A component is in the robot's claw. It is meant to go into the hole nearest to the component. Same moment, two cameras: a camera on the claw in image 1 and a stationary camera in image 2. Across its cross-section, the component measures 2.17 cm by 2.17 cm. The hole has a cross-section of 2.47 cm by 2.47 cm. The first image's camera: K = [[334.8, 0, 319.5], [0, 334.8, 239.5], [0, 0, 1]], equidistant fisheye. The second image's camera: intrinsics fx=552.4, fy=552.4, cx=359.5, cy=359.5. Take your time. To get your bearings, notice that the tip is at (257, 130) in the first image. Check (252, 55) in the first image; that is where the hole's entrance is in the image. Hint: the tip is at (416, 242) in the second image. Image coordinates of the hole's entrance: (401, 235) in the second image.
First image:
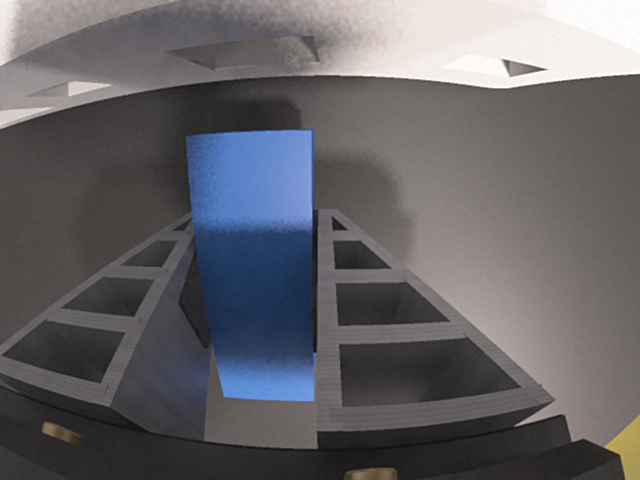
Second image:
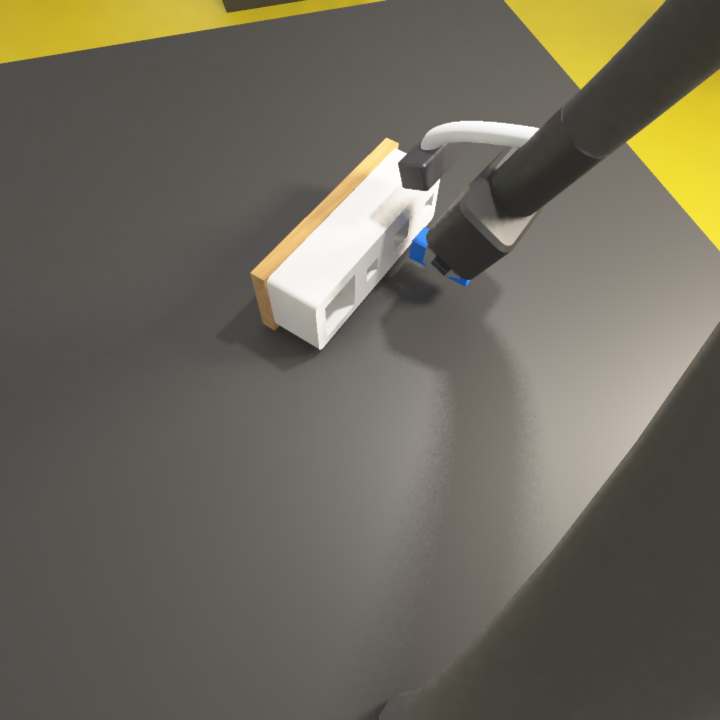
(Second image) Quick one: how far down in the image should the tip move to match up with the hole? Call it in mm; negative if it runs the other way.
+1

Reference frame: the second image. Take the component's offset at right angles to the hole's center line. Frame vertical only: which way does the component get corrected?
Toward the bottom

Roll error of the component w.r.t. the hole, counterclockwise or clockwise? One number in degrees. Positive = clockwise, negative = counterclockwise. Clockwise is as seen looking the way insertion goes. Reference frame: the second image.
+3
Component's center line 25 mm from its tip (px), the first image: (263, 249)
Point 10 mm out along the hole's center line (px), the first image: (253, 104)
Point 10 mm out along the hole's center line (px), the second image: (410, 240)
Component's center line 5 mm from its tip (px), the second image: (421, 244)
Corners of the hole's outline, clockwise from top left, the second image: (409, 218), (407, 236), (393, 253), (395, 234)
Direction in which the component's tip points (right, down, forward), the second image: [-0.83, -0.49, 0.28]
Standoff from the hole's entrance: 15 mm
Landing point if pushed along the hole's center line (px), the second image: (402, 235)
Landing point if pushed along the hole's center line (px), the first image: (257, 55)
